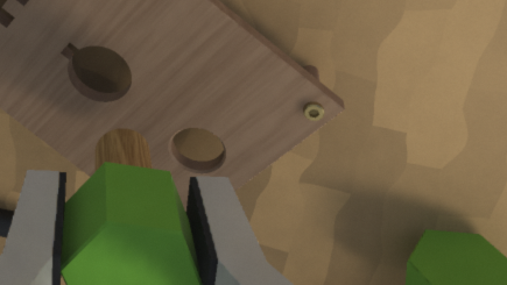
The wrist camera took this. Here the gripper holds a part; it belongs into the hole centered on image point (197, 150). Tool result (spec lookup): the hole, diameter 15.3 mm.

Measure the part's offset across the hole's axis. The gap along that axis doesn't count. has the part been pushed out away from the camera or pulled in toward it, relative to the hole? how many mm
pulled in toward the camera, 4 mm

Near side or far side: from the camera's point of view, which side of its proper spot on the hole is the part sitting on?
Near side

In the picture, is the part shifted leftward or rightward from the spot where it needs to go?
It's shifted leftward.

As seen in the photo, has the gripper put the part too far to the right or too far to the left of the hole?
It has put it too far to the left.

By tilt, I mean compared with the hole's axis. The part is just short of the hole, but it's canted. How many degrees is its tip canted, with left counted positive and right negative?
+14°

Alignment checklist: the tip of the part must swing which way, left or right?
right

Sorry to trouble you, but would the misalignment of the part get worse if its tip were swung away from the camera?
Yes
